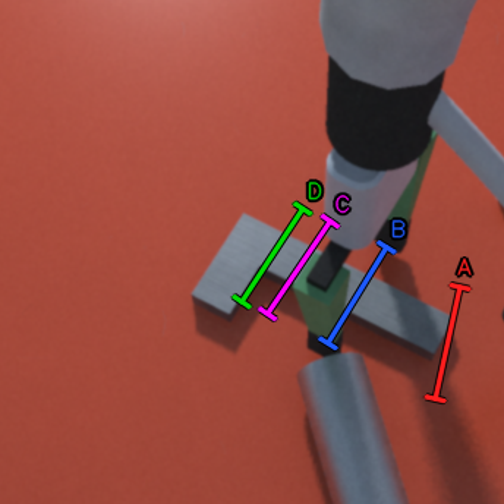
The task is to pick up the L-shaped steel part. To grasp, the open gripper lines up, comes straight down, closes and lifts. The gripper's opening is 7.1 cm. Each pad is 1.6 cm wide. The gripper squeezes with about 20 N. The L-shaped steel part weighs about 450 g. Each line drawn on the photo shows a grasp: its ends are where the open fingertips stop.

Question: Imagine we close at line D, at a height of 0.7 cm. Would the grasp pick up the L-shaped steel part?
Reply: No
